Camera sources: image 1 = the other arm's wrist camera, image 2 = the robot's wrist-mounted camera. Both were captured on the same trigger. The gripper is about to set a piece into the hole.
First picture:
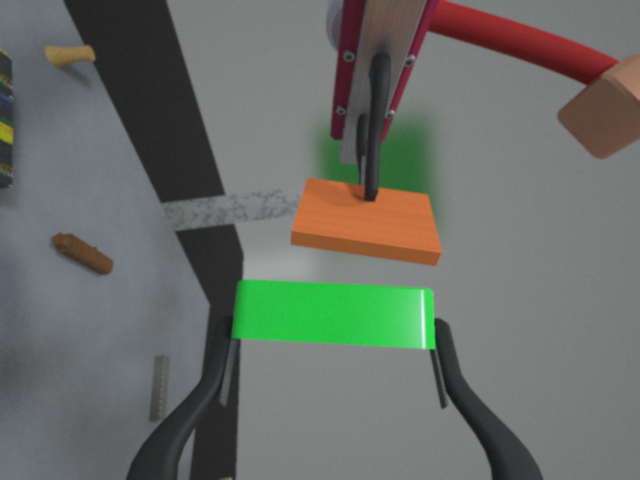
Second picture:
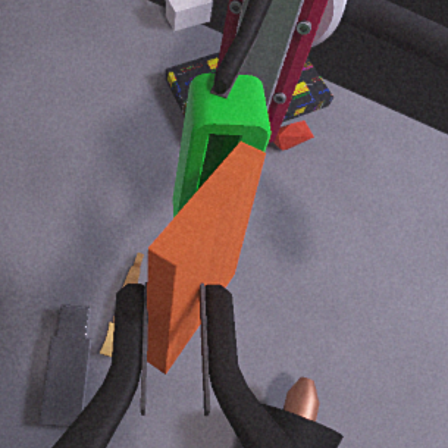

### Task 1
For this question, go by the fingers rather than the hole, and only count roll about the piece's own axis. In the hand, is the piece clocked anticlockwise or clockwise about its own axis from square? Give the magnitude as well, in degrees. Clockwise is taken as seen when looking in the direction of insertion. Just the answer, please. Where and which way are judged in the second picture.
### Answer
Clockwise, 2 degrees

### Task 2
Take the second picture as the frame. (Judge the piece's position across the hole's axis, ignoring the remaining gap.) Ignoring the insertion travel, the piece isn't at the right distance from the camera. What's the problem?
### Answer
It's too close to the camera.

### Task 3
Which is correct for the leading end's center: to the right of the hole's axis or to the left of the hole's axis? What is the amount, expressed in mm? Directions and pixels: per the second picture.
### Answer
Right, 7 mm

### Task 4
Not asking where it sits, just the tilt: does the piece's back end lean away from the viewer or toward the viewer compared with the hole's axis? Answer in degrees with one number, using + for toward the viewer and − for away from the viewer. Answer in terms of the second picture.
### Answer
+12

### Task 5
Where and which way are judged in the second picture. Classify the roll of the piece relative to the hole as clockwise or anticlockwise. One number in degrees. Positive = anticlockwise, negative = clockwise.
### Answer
+4

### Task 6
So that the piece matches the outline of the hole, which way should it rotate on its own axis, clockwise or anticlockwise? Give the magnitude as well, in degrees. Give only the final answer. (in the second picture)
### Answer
Clockwise, 4 degrees

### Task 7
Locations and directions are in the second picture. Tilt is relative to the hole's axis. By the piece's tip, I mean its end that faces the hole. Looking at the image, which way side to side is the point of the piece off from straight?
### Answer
Right

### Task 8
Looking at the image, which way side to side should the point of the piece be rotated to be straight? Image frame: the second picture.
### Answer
Left
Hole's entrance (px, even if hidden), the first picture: (335, 288)
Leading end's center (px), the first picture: (364, 248)
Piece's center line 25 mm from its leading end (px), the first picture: (365, 208)
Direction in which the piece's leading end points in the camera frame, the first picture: [-0.12, 0.62, -0.77]
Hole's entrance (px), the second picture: (210, 195)
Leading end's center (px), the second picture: (237, 216)
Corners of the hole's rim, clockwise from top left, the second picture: (209, 135), (240, 136), (210, 240), (187, 239)
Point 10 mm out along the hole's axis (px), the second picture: (212, 223)
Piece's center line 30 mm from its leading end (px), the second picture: (175, 298)
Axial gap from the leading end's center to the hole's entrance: 13 mm
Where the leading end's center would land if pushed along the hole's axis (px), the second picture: (233, 176)
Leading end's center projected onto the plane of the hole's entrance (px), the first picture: (363, 287)
